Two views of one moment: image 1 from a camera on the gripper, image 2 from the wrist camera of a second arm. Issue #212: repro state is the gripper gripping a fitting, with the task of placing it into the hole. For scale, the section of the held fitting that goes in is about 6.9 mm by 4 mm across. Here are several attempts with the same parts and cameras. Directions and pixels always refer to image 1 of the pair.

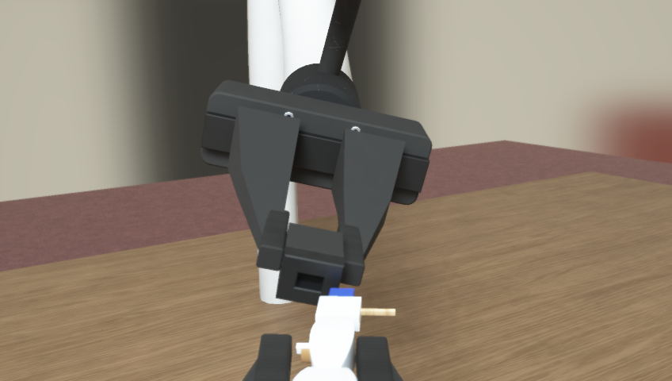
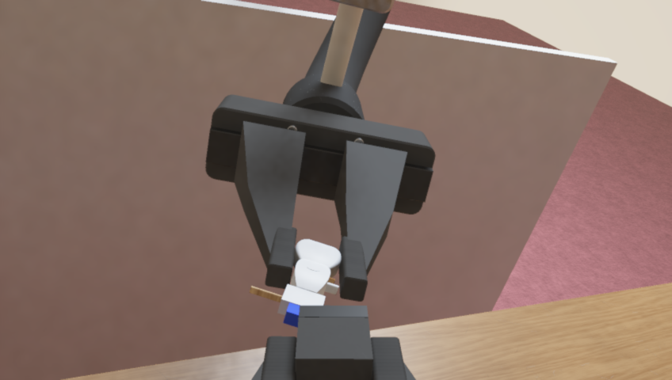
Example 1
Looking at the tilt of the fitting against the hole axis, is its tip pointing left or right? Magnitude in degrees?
7° right
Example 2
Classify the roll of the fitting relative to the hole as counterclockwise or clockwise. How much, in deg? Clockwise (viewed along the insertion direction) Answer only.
16° counterclockwise
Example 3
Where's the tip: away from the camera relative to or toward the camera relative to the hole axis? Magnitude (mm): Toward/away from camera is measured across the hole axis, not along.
1.9 mm away
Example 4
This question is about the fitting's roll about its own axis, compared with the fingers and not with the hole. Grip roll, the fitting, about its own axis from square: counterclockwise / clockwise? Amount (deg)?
6° counterclockwise
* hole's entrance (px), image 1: (309, 282)
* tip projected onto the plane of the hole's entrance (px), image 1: (342, 288)
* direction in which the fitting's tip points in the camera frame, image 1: [0.11, -0.39, 0.91]
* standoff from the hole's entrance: 3.3 mm

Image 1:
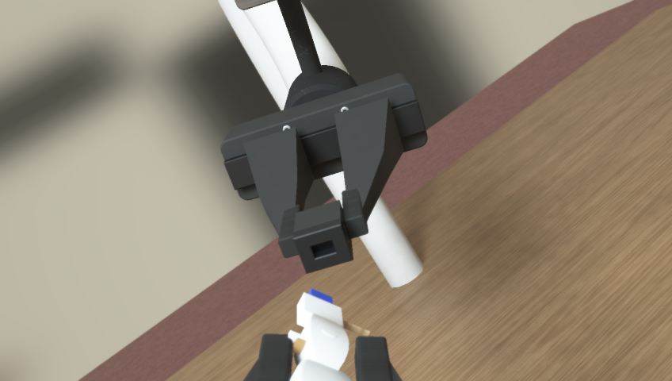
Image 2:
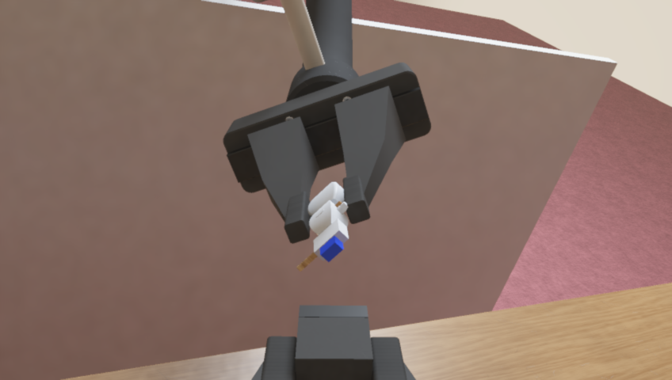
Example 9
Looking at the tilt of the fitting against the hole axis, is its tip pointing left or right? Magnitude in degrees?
2° left
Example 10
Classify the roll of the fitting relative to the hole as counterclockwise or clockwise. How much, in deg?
45° clockwise
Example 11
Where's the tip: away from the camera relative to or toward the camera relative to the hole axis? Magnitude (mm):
3.5 mm toward
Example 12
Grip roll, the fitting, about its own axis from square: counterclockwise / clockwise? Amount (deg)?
25° clockwise
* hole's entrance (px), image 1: (323, 249)
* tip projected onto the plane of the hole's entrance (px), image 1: (320, 240)
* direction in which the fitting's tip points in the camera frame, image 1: [-0.05, -0.34, 0.94]
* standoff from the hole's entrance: 39.1 mm

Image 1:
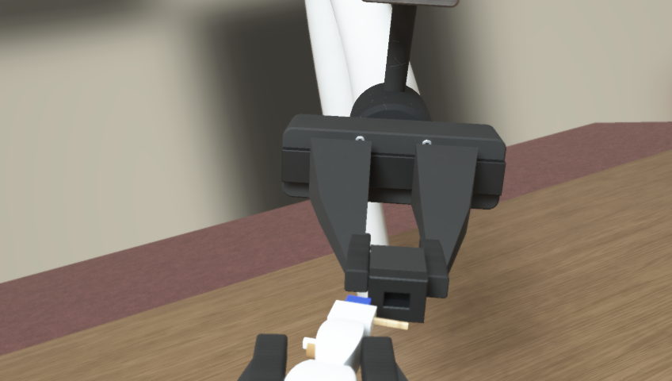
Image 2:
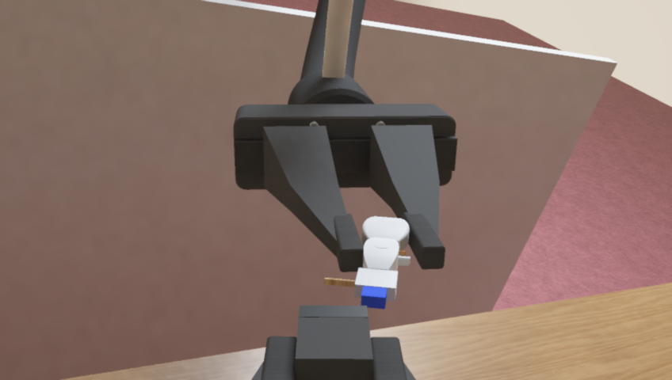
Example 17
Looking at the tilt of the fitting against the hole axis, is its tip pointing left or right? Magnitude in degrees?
10° right
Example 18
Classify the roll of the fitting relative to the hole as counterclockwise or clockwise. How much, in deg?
0°
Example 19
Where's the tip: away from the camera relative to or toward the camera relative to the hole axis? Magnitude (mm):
3.9 mm toward
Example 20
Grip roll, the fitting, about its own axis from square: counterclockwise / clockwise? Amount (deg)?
0°
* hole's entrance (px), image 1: (396, 300)
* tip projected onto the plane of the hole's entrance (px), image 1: (360, 288)
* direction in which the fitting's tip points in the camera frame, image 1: [0.24, -0.29, 0.93]
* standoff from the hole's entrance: 8.4 mm

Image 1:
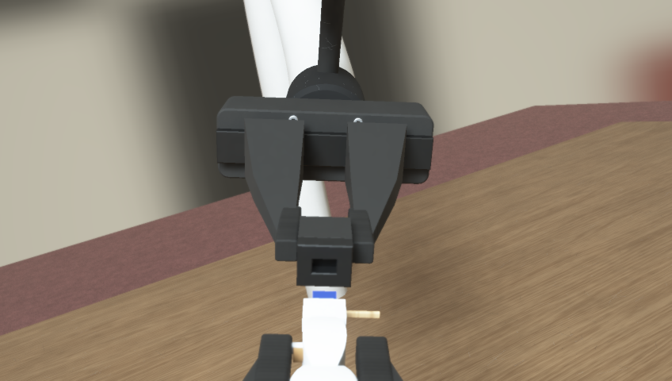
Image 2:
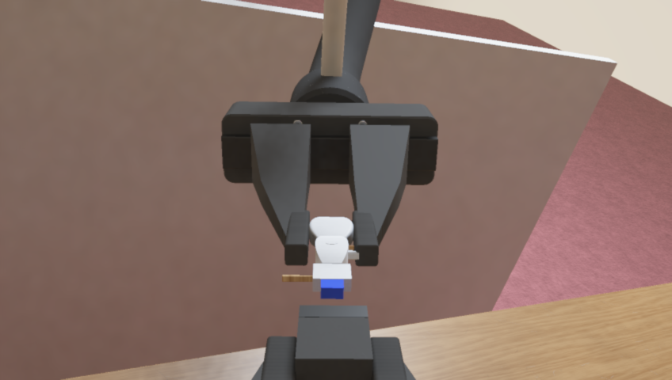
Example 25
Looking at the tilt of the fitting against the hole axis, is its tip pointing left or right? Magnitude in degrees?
0°
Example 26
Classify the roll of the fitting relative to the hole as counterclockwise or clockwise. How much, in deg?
0°
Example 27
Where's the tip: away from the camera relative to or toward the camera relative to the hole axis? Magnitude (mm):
0.0 mm
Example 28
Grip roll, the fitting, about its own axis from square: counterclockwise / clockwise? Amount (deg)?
0°
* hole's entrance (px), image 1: (324, 266)
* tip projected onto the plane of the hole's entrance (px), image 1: (324, 266)
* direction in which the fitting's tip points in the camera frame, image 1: [-0.02, -0.35, 0.94]
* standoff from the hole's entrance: 18.8 mm

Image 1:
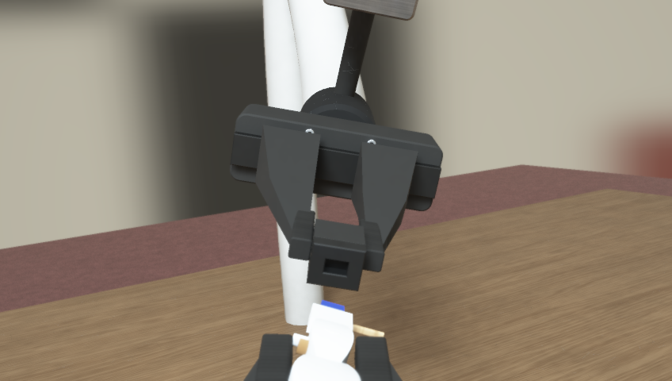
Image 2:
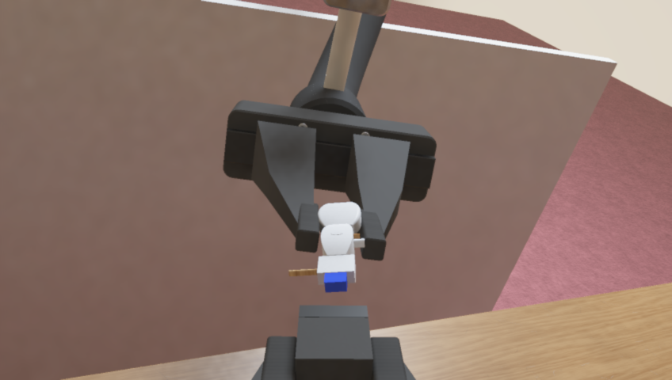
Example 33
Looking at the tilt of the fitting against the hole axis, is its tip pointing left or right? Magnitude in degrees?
2° right
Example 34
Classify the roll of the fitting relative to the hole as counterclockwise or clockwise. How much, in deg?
6° clockwise
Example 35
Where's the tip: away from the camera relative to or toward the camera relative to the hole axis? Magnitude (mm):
1.4 mm away
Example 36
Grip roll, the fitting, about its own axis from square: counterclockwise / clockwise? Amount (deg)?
14° clockwise
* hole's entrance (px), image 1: (336, 267)
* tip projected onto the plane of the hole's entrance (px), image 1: (331, 271)
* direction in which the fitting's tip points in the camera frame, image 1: [0.03, -0.20, 0.98]
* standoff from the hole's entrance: 25.7 mm
